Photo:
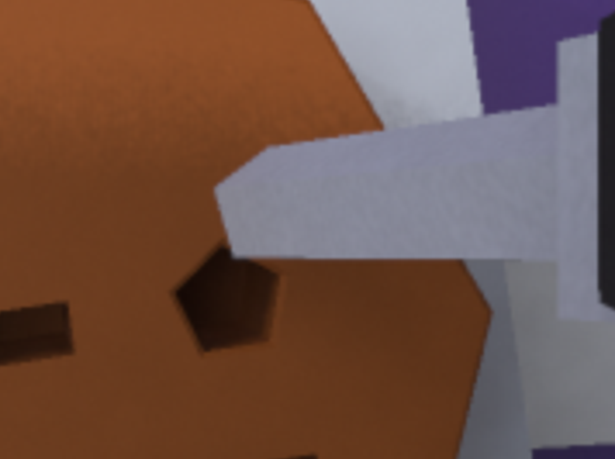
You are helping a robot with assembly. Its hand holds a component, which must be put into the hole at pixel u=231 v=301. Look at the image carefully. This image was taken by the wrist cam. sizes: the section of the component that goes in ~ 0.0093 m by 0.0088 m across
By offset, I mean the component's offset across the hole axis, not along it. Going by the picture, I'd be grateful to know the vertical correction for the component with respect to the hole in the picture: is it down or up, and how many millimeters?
Down, 9 mm
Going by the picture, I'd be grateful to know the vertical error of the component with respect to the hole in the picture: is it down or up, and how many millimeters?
Up, 9 mm
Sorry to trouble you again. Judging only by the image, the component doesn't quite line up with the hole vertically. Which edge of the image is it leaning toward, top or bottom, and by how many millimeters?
Top, 9 mm
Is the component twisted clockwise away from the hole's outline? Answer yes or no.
Yes
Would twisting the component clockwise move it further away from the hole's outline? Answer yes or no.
Yes
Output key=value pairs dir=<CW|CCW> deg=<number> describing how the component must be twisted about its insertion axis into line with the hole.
dir=CCW deg=10.0
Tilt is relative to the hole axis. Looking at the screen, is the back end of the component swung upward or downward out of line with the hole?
upward
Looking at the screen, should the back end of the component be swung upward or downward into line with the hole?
downward
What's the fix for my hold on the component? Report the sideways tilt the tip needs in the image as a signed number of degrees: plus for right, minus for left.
12.7°
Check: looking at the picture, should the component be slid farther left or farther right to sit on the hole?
Farther left
